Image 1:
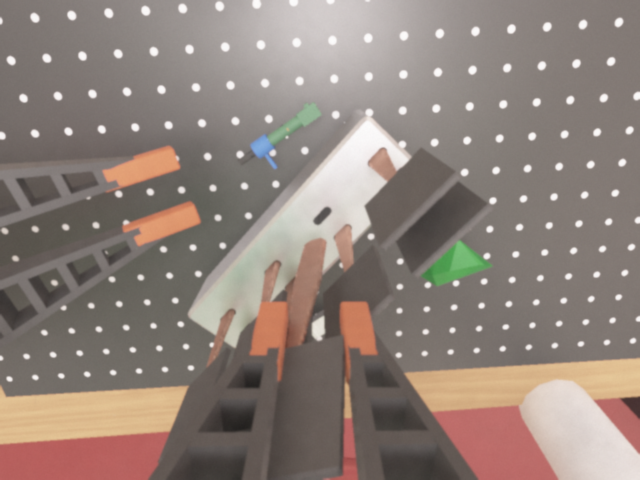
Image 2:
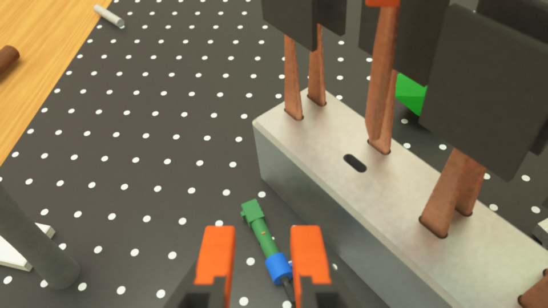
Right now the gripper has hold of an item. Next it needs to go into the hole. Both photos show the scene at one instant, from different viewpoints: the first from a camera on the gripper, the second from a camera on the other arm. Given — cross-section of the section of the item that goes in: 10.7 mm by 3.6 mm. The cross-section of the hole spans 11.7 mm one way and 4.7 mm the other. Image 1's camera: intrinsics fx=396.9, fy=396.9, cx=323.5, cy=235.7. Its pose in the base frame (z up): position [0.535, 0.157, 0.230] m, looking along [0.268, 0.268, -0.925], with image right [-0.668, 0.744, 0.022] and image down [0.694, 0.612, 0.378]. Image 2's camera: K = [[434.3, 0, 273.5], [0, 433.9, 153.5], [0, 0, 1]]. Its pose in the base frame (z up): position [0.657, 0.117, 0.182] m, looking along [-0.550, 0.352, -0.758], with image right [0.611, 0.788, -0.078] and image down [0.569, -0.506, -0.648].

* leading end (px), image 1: (316, 241)
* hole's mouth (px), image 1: (322, 216)
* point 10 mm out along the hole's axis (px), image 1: (322, 222)
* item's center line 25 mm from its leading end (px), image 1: (310, 265)
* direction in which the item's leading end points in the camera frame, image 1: [0.06, -0.38, 0.92]
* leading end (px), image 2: (371, 135)
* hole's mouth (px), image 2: (354, 163)
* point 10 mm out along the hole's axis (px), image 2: (356, 146)
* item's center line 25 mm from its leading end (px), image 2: (378, 87)
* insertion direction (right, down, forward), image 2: [0.08, 0.65, 0.76]
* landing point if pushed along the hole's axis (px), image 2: (366, 170)
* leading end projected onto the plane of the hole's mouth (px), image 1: (315, 225)

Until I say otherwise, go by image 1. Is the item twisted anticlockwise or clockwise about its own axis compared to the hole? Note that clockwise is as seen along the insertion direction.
clockwise

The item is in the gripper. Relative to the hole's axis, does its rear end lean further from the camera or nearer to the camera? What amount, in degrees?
0 degrees

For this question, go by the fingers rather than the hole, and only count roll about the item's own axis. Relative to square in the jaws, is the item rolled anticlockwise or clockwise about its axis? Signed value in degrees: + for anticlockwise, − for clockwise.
19

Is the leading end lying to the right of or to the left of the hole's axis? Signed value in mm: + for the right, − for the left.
-3.4

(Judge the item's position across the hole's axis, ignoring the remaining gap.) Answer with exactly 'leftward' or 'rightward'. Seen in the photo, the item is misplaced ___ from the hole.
leftward

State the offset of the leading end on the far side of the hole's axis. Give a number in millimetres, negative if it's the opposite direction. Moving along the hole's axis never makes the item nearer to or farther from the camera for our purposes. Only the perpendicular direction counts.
4.8

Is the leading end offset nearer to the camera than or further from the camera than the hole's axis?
further

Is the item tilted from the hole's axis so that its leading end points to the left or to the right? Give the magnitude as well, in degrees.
5 degrees right

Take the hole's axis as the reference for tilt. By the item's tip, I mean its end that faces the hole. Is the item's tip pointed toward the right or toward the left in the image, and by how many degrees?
Toward the right, 5°

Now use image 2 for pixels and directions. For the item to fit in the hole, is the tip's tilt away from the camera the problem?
Yes
